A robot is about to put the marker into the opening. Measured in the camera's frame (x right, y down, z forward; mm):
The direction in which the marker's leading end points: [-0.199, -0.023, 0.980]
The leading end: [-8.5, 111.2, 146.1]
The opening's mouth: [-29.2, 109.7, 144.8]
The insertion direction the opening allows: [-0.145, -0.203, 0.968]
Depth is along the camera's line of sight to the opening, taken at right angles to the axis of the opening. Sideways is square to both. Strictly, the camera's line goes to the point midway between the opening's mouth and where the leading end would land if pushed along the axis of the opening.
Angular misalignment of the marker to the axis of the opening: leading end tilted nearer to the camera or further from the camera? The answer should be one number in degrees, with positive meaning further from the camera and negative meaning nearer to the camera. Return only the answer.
10

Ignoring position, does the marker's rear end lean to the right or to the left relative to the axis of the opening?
right

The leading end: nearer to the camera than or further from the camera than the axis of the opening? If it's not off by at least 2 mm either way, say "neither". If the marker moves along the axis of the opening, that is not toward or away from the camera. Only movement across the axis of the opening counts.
neither

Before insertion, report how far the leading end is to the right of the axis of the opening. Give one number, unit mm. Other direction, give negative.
21
